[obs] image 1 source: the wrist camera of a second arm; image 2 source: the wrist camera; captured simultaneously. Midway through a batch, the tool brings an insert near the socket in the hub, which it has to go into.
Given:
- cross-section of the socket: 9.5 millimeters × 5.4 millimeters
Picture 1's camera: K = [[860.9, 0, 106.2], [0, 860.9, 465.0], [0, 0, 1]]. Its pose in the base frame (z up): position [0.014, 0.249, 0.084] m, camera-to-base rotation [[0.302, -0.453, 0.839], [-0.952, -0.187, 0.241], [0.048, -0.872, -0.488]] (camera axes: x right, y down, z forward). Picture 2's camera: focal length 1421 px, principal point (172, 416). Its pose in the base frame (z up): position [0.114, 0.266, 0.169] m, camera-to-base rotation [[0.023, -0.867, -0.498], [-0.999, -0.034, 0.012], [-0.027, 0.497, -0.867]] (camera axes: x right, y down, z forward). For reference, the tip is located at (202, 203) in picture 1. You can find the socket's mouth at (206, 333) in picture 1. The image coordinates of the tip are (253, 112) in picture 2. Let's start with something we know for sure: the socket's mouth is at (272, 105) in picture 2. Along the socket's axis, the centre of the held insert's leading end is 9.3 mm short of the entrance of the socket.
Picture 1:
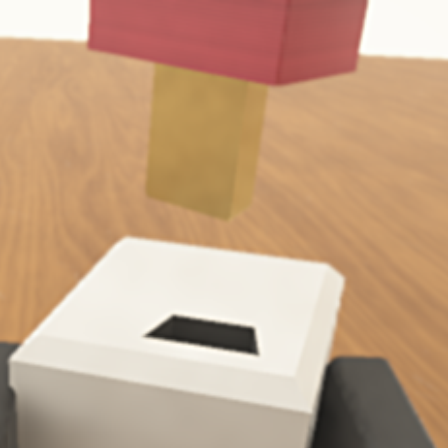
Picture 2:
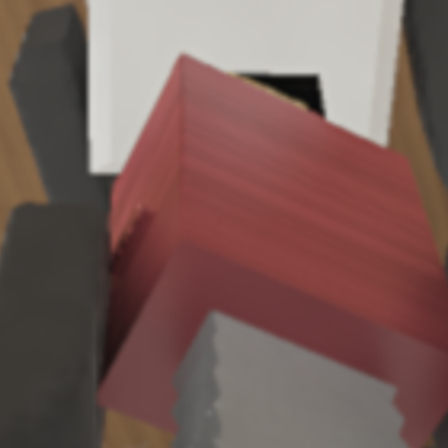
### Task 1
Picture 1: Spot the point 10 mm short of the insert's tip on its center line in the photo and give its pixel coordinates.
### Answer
(218, 65)

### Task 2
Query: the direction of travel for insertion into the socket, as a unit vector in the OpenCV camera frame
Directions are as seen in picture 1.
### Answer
[-0.03, 0.83, 0.55]

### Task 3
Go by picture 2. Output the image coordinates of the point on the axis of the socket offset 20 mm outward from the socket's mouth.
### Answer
(282, 221)

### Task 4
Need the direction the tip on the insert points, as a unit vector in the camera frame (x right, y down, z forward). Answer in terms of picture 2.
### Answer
[0.00, -0.56, 0.83]

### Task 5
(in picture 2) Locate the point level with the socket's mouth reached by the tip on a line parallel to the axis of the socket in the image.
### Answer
(250, 65)

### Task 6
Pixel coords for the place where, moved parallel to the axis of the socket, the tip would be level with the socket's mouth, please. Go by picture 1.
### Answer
(192, 314)

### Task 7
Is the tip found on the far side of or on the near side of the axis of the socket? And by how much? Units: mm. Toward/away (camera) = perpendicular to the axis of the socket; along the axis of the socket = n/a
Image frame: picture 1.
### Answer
far side, 3 mm

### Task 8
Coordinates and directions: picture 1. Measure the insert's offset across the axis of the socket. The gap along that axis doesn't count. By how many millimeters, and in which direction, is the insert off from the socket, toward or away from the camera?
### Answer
3 mm away from the camera

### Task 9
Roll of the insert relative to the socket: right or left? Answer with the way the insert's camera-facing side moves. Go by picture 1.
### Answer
left

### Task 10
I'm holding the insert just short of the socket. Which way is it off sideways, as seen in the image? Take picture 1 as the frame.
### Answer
Left.

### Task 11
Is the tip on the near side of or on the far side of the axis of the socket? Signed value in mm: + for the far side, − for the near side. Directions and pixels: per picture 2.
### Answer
-3

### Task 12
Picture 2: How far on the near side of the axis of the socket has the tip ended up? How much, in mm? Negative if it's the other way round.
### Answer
3
